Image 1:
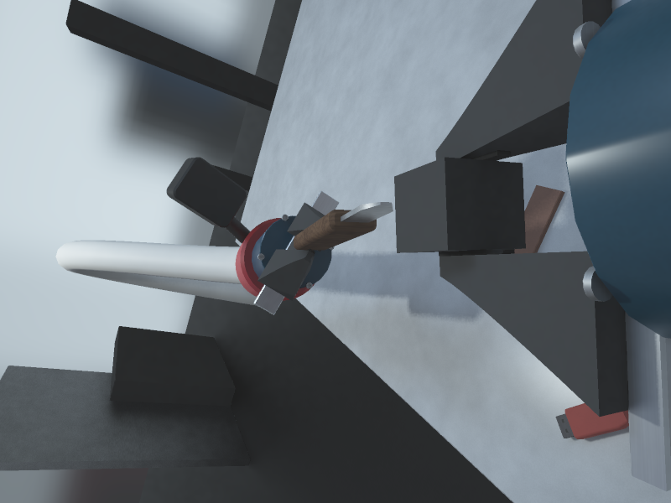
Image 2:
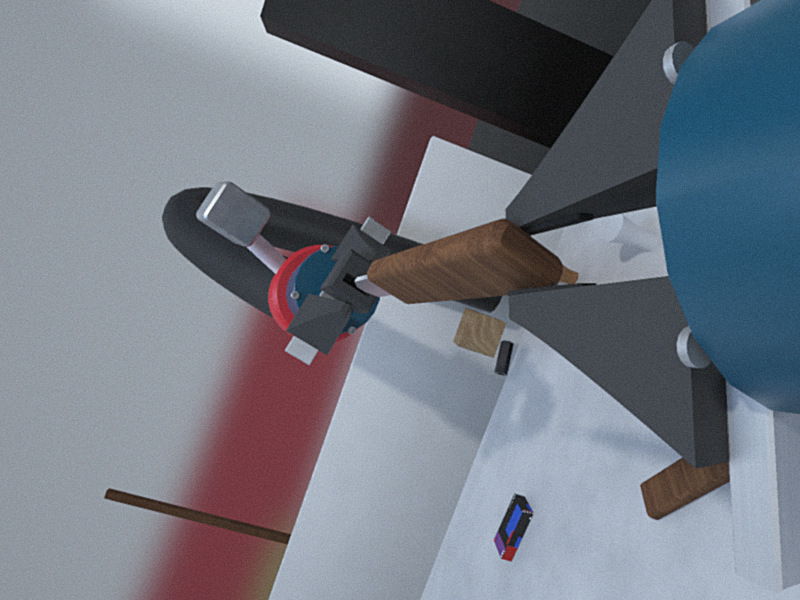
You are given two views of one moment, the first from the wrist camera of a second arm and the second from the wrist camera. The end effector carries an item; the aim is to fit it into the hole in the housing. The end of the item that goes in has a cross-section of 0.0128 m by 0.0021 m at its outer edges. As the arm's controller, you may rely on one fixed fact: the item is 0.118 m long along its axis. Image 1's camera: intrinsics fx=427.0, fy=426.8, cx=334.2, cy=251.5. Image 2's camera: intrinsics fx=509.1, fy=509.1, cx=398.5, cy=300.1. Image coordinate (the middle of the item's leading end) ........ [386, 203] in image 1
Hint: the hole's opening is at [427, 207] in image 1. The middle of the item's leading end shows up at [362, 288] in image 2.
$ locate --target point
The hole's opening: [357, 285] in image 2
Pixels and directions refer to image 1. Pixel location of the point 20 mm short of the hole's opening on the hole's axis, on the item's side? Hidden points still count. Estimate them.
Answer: [394, 214]
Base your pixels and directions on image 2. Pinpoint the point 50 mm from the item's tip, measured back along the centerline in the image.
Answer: [409, 279]
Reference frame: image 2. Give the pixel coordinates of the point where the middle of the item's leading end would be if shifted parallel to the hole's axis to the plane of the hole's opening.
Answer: [351, 291]
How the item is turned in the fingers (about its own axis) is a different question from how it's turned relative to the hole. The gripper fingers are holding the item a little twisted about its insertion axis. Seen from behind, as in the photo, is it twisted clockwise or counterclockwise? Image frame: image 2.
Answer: Clockwise
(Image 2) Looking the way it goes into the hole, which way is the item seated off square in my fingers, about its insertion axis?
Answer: Clockwise
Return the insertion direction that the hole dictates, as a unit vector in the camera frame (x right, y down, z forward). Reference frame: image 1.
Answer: [0.37, -0.03, -0.93]
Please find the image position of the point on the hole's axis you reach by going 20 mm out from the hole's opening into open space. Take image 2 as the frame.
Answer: [367, 282]
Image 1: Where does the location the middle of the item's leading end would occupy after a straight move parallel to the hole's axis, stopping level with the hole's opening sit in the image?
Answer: [423, 193]
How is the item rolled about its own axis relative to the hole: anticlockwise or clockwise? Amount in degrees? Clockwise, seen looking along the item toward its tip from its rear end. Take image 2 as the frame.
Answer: Anticlockwise, 2°
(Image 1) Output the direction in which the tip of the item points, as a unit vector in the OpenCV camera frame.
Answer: [0.28, -0.10, -0.95]
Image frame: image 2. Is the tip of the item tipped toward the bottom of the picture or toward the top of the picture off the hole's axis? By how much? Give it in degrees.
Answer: Down, 1°
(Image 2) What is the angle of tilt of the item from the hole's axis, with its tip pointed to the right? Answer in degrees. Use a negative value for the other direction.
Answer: -7
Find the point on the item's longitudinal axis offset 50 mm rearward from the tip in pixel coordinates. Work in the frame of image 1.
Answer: [343, 225]
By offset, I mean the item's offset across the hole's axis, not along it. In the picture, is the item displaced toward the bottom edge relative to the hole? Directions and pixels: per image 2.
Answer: Yes
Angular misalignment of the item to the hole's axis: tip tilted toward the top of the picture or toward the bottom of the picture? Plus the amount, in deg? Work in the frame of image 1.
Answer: Up, 5°
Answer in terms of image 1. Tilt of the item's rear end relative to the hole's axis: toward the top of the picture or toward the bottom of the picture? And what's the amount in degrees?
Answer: Down, 5°
